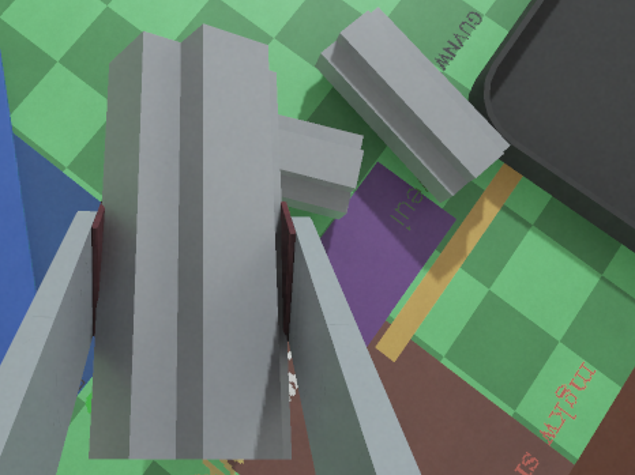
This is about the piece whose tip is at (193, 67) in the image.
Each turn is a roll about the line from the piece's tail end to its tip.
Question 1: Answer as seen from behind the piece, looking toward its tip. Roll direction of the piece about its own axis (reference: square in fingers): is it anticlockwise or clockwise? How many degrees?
Clockwise, 31 degrees
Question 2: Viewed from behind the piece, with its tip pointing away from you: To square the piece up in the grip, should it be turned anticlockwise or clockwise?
Anticlockwise
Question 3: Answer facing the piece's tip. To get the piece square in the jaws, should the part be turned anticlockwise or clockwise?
Clockwise
